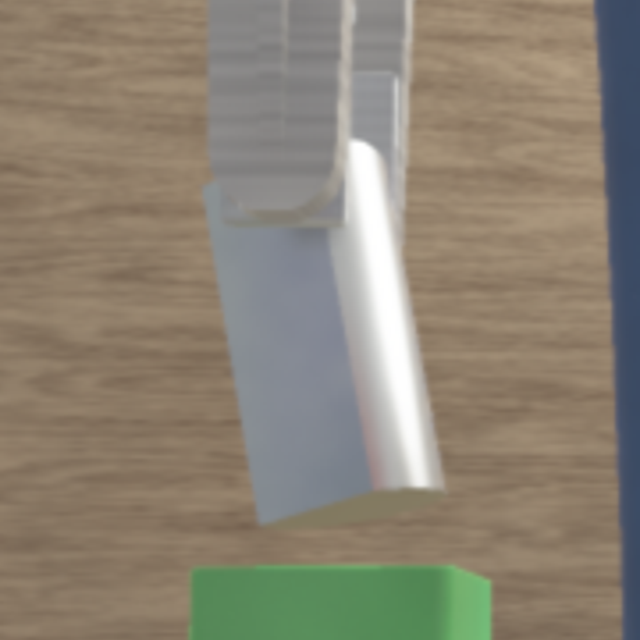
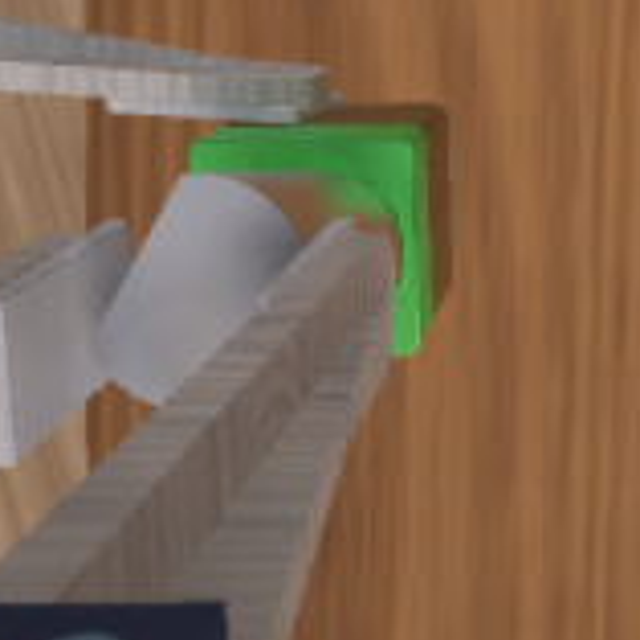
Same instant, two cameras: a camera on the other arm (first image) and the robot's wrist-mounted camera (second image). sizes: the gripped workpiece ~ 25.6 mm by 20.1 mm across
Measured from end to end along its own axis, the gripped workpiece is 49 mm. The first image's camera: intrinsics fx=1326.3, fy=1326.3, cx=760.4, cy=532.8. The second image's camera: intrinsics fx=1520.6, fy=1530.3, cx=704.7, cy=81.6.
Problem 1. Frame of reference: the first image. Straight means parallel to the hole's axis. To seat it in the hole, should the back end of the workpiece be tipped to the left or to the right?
right
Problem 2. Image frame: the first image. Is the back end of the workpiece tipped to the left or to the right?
left
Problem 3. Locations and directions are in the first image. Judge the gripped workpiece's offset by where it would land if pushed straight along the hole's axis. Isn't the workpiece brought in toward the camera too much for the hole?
No
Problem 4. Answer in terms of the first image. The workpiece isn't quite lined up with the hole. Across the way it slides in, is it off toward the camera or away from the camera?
away
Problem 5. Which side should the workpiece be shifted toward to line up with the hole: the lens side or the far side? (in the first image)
the lens side
